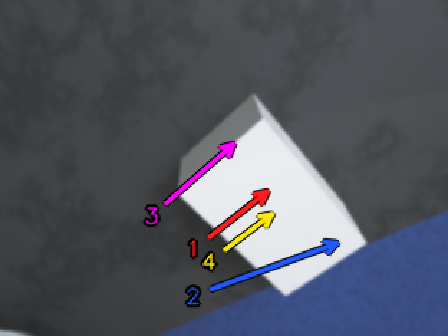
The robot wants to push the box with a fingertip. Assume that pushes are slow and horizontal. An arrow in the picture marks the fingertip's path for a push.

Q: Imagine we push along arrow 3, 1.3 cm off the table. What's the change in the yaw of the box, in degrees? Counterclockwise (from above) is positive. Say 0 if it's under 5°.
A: -40
